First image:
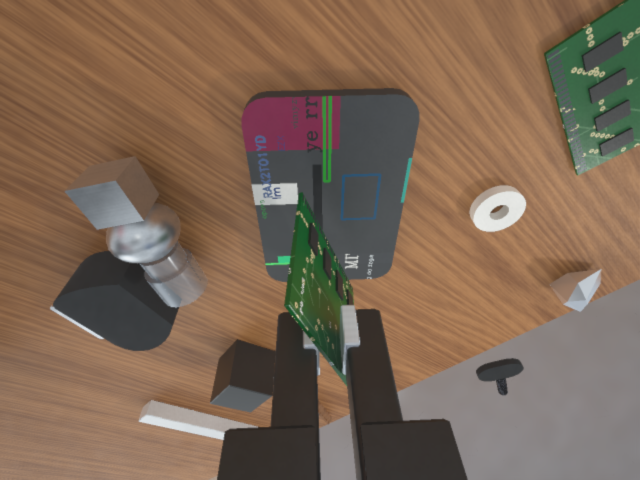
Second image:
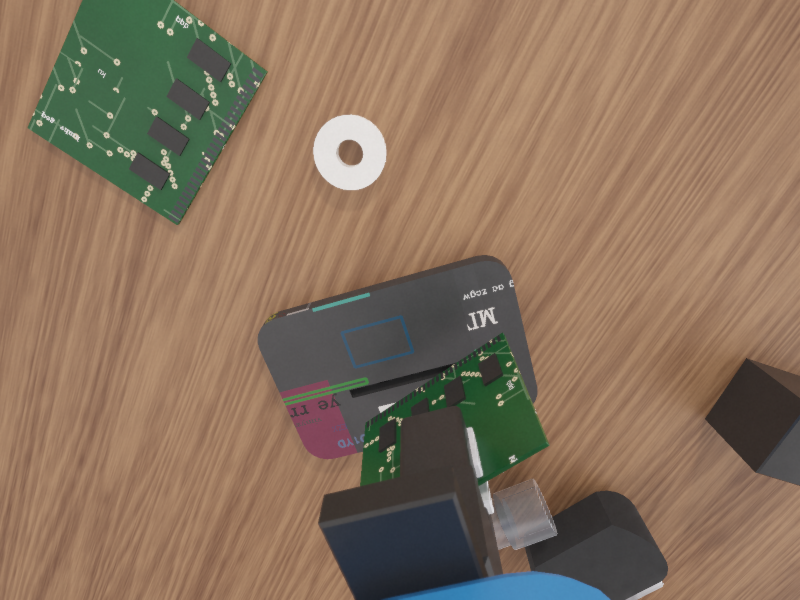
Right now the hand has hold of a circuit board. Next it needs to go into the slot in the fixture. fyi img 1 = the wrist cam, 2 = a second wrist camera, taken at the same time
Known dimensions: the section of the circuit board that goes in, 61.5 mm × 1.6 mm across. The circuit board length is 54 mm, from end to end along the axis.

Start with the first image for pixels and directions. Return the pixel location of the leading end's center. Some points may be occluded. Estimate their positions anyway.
(329, 246)
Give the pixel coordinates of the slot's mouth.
(318, 225)
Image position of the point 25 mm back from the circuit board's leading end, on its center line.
(329, 289)
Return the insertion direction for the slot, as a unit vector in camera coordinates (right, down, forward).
[-0.04, -0.66, 0.75]
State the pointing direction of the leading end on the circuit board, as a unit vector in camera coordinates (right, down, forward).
[0.02, -0.66, 0.75]
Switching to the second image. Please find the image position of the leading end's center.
(432, 380)
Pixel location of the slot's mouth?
(428, 374)
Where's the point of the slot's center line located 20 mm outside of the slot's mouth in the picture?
(431, 403)
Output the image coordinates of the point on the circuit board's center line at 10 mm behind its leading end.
(434, 397)
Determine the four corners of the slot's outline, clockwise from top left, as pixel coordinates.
(349, 390), (508, 349), (510, 357), (352, 398)
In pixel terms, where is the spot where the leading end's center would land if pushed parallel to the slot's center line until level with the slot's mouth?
(430, 363)
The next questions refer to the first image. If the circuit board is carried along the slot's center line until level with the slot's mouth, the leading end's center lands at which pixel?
(327, 228)
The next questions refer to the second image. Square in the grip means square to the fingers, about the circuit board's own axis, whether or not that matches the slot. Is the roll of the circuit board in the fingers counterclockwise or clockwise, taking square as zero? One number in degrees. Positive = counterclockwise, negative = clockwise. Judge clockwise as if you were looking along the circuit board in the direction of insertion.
+22
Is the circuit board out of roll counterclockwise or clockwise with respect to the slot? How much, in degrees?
22° counterclockwise
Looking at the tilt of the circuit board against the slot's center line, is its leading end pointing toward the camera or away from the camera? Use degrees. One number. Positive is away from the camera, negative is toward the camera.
-4
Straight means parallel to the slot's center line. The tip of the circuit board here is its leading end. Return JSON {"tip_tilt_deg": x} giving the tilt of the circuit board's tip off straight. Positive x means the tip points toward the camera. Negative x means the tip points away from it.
{"tip_tilt_deg": 4}
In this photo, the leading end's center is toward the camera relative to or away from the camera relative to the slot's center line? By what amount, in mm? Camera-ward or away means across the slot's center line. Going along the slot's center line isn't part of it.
5 mm toward
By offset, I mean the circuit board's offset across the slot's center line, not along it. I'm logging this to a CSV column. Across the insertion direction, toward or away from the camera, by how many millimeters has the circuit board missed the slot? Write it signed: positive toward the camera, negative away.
5
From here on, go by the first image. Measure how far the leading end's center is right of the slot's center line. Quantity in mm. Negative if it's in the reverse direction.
+4
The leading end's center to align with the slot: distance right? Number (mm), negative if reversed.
-4
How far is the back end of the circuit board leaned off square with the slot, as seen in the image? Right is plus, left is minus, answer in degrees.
-4°
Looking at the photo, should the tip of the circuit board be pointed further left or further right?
It should be pointed further left.
